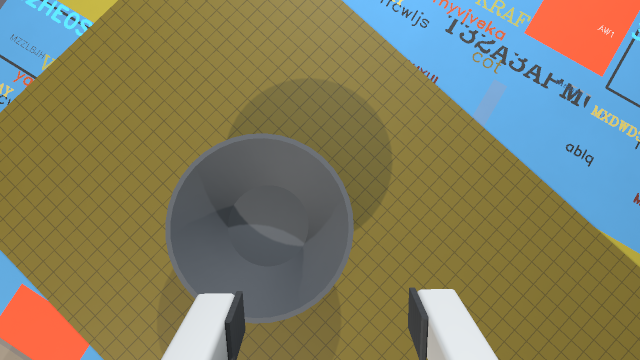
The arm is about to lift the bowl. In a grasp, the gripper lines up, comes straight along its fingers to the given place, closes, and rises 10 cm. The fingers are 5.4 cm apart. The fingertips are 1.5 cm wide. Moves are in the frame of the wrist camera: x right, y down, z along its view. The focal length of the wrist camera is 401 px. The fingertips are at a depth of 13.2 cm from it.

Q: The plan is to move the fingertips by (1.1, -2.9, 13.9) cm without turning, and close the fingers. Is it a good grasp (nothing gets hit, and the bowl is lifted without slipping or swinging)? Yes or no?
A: No

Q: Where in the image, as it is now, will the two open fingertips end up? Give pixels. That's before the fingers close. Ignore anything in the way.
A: (299, 200) and (378, 198)

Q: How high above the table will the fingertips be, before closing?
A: 5.4 cm
